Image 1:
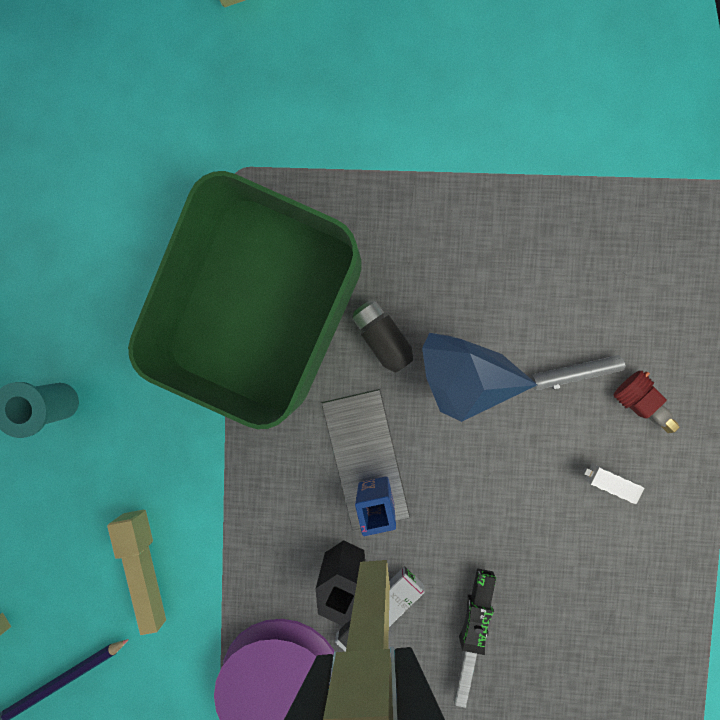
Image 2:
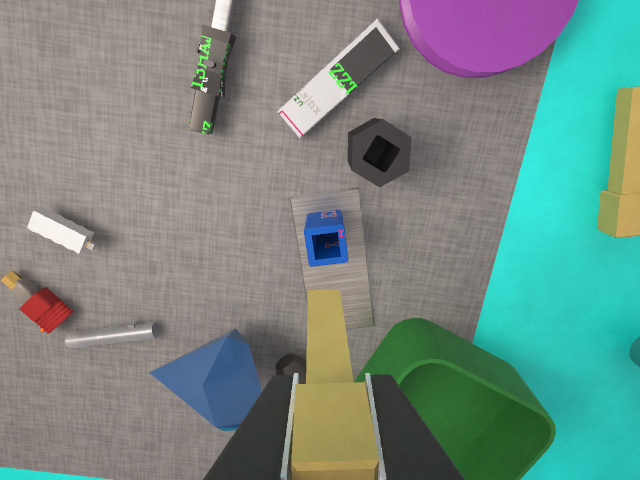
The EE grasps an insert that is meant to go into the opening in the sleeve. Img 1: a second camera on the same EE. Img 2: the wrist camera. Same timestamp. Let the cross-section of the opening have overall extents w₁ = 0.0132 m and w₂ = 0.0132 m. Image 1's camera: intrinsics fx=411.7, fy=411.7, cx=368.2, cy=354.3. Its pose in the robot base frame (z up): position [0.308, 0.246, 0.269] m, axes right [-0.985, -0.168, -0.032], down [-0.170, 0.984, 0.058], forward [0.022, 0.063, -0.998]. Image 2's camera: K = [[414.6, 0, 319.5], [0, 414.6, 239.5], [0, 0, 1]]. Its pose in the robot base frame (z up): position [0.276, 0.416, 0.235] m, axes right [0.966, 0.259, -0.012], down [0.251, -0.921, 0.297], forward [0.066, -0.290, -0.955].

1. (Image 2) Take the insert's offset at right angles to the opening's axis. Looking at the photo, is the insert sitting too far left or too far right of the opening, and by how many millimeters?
Too far left, 1.0 mm

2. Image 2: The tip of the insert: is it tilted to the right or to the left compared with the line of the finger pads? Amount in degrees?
2 degrees left

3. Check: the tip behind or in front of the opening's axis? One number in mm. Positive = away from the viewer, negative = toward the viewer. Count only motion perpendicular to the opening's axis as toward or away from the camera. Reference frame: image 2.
+2.5

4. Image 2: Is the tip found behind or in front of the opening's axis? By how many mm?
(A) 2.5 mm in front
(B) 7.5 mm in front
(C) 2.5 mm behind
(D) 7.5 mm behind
C

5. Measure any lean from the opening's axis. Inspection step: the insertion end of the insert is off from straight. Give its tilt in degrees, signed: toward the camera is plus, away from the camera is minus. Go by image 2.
2°

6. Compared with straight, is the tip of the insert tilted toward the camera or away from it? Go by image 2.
The tip is tilted 2° toward the camera.

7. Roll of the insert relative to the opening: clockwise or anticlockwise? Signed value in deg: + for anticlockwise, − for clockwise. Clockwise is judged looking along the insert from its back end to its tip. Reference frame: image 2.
-7

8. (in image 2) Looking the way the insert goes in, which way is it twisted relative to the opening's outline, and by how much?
Clockwise, 7°

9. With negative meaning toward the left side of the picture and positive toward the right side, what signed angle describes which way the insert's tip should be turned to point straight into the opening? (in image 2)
+2°

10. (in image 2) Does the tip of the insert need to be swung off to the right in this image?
Yes.

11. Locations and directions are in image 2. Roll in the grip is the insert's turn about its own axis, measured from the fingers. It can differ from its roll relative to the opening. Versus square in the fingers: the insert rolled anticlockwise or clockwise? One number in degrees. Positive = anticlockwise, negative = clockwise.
0
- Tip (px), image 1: [375, 574]
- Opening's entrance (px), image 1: [375, 516]
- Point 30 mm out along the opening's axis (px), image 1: [374, 543]
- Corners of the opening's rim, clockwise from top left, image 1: [361, 508], [384, 503], [389, 525], [367, 529]
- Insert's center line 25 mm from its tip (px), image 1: [371, 611]
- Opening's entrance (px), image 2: [326, 246]
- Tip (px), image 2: [324, 304]
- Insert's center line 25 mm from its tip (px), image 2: [326, 342]
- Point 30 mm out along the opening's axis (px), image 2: [326, 267]
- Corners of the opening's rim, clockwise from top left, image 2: [311, 235], [337, 231], [341, 256], [315, 260]
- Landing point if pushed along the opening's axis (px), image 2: [324, 250]
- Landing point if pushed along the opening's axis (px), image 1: [376, 512]
